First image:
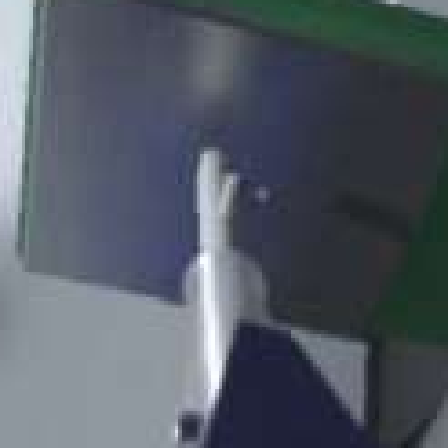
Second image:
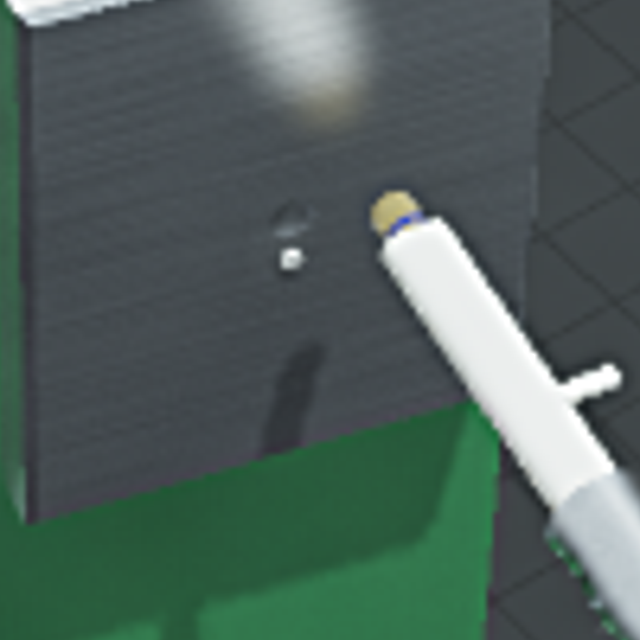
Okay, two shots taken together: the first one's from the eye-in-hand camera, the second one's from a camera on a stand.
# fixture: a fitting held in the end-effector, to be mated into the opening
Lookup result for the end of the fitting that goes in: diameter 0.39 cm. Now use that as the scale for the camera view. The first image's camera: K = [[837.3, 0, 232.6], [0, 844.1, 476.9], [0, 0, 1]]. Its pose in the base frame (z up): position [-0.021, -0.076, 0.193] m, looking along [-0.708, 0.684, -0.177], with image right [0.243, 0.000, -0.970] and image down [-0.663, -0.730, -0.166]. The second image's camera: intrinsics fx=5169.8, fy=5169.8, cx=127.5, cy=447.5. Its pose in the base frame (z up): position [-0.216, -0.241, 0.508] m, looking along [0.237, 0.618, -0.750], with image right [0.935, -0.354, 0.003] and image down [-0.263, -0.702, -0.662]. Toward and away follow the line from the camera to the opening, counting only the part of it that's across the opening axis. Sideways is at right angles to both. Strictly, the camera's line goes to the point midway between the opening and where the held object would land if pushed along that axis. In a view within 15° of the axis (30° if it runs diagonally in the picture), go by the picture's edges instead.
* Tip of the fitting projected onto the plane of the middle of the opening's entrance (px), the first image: (212, 141)
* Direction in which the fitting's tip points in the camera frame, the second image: [-0.43, -0.70, 0.57]
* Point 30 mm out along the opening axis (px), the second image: (423, 455)
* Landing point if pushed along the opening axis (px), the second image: (363, 161)
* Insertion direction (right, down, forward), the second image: [-0.35, -0.70, 0.62]
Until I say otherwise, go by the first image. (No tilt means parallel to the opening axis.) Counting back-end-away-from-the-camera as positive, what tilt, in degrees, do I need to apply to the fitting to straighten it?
4.4 degrees
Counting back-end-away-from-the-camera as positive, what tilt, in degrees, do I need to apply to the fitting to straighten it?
4.4 degrees
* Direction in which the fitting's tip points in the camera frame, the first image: [-0.05, -0.68, 0.74]
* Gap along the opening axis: 0.0062 m
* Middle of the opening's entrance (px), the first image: (232, 187)
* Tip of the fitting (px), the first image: (212, 159)
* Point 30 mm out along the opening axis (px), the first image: (232, 293)
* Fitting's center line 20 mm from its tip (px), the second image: (497, 365)
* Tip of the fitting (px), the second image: (390, 208)
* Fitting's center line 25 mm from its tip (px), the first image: (218, 236)
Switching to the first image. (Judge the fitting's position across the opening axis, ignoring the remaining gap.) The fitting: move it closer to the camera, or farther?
Farther
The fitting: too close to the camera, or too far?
Too close
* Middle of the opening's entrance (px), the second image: (292, 219)
